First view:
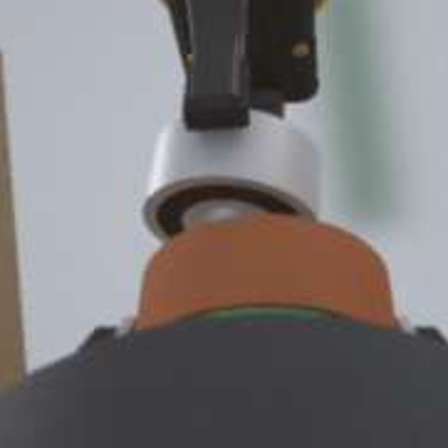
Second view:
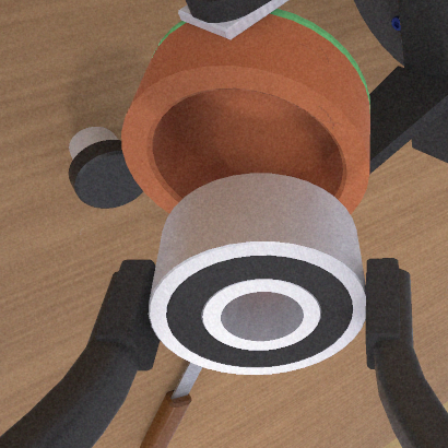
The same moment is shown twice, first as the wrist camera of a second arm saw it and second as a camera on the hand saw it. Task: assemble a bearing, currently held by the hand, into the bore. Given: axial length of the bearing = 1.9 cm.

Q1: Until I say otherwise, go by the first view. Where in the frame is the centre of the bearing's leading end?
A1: (230, 226)
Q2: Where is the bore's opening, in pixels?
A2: (265, 292)
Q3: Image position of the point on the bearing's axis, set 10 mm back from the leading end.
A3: (235, 190)
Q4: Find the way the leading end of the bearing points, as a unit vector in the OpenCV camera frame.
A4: [-0.08, 0.84, -0.53]
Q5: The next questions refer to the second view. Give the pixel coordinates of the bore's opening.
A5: (249, 169)
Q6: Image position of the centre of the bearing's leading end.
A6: (263, 248)
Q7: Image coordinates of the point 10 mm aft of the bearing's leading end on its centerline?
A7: (262, 283)
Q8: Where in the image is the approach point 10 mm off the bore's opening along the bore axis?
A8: (242, 202)
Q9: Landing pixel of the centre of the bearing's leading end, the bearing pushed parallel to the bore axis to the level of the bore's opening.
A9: (272, 193)
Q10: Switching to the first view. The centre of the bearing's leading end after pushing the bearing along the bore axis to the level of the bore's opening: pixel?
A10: (228, 284)
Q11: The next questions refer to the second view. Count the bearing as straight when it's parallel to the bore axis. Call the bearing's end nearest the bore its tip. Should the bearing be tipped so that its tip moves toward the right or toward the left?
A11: Its tip should move toward the right.
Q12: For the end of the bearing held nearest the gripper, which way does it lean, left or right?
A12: right
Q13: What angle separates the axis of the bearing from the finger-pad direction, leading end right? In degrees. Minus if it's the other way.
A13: -8
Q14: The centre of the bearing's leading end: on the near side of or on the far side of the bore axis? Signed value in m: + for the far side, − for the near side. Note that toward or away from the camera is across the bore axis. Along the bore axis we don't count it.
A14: 0.0063
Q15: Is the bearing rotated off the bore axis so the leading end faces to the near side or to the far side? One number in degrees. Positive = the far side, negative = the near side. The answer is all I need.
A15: 8
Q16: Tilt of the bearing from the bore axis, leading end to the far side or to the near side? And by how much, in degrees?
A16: 8 degrees to the far side
